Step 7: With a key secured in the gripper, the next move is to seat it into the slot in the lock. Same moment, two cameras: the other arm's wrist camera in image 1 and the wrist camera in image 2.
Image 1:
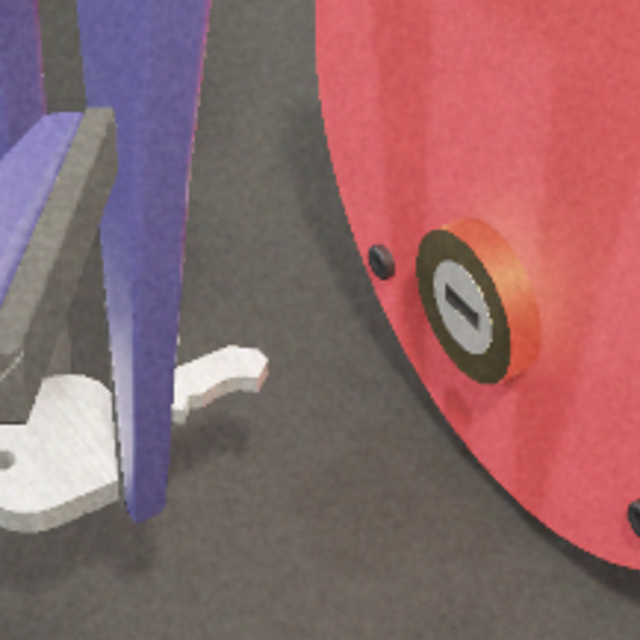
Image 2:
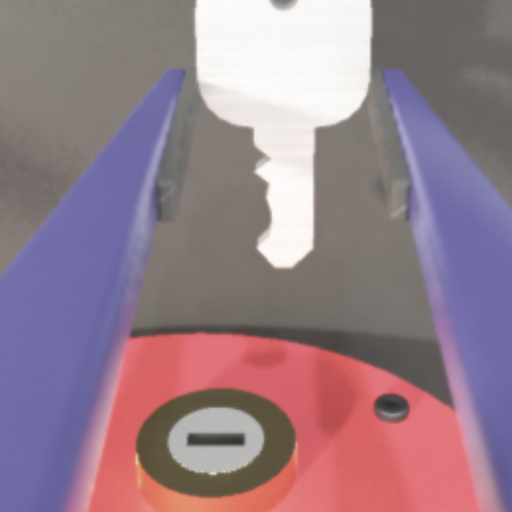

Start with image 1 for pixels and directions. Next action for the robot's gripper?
Shift the key 3.8 mm down in the image and 10.6 mm towards the camera. Then push it straight in.
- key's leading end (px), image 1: [263, 362]
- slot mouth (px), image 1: [462, 307]
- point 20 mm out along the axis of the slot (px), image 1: [344, 357]
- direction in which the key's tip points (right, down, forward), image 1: [0.83, -0.31, 0.46]
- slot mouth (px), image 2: [216, 438]
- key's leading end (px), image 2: [283, 261]
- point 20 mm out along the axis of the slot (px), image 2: [212, 324]
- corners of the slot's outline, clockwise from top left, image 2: [188, 431], [245, 431], [244, 446], [186, 446]
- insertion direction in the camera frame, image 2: [0.00, 0.94, 0.35]
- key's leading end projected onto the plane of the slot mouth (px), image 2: [283, 416]
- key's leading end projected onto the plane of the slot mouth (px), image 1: [422, 296]

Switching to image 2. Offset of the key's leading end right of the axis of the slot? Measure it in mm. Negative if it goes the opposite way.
10.2

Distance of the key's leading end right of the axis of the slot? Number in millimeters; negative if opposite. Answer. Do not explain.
10.2
